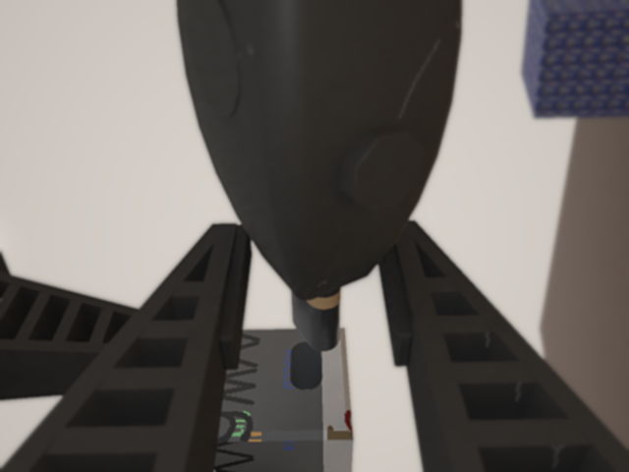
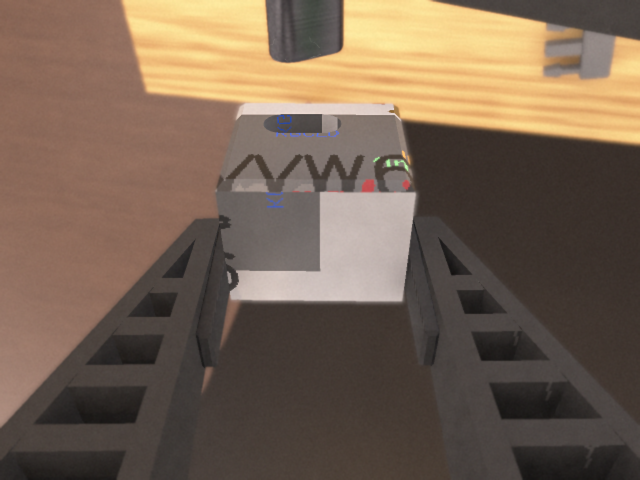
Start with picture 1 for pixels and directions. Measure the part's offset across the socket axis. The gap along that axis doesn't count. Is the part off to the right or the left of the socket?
It's off to the right.
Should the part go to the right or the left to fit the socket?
It should go to the left.
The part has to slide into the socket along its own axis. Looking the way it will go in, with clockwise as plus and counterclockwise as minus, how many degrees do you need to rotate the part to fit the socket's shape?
+30°
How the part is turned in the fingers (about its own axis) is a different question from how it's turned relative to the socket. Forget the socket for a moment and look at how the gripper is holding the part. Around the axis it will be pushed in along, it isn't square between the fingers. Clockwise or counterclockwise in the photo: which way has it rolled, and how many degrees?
counterclockwise, 30 degrees
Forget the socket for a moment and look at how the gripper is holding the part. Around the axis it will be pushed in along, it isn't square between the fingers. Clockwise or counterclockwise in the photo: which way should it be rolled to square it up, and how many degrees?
clockwise, 30 degrees
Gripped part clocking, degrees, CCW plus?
+30°
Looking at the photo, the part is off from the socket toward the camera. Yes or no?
Yes
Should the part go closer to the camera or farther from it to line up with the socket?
Farther
